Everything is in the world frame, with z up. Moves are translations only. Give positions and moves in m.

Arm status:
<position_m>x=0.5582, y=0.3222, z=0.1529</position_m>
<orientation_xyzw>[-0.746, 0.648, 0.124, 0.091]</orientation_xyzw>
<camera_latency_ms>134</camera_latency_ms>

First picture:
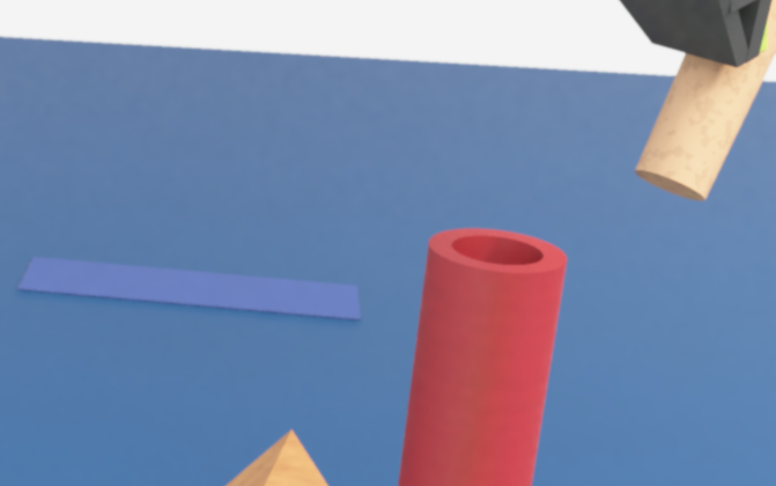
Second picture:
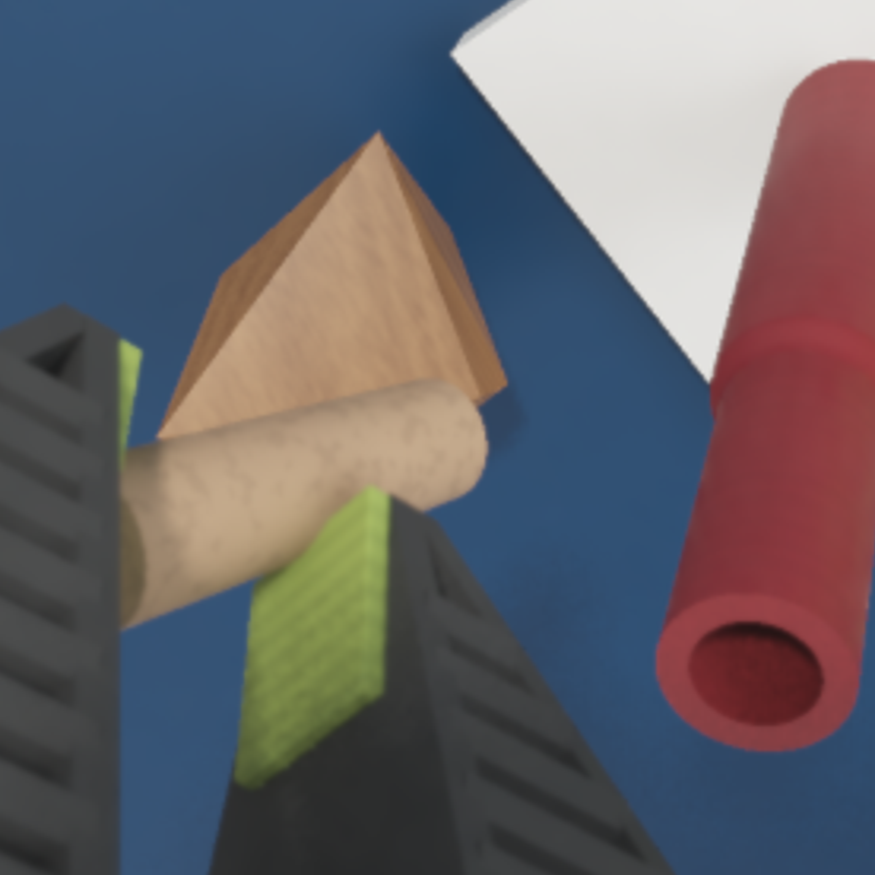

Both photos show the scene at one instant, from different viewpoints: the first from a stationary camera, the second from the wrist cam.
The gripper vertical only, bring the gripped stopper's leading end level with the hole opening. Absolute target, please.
x=0.5582, y=0.3222, z=0.1489
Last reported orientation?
[-0.746, 0.648, 0.124, 0.091]
